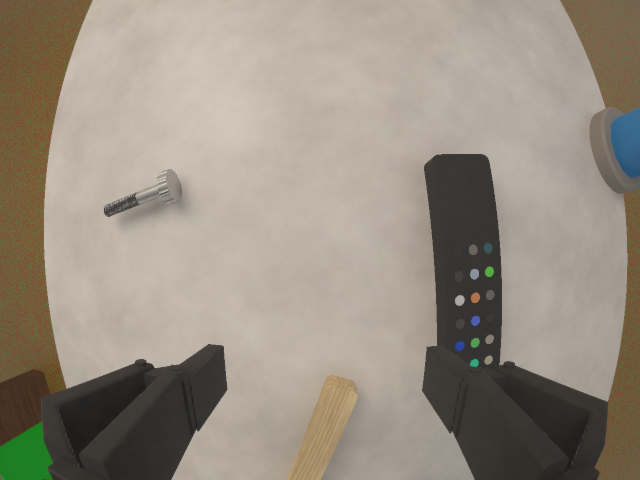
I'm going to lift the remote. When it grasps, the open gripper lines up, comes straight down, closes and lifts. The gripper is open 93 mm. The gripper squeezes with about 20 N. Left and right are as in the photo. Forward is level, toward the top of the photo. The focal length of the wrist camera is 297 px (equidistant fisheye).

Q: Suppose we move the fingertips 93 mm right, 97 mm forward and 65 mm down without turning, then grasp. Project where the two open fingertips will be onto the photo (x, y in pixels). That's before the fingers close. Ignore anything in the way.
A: [394, 186] and [510, 192]

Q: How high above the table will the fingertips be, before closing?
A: 6 mm

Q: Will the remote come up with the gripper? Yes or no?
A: Yes
